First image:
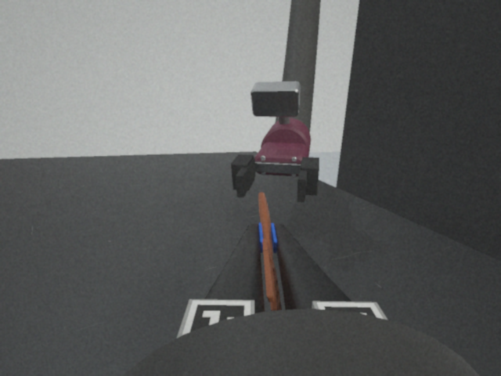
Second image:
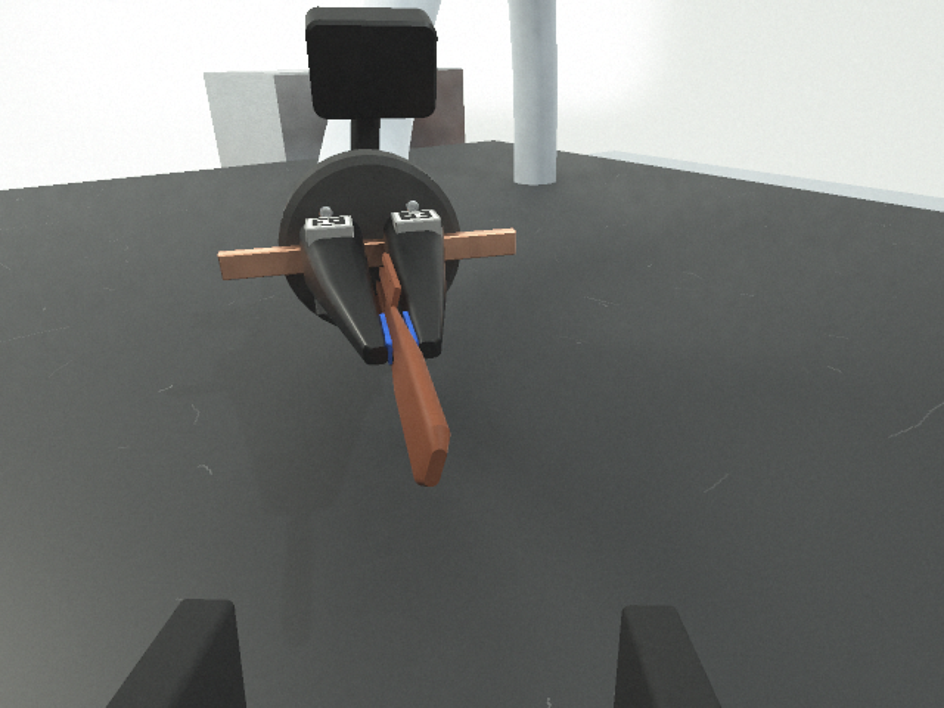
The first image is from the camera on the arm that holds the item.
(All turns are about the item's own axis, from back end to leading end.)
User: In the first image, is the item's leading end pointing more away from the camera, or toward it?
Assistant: Away
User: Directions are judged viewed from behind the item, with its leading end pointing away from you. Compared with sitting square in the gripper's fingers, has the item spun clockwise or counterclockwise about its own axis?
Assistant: Counterclockwise
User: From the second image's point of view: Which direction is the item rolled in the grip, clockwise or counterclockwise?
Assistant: Clockwise
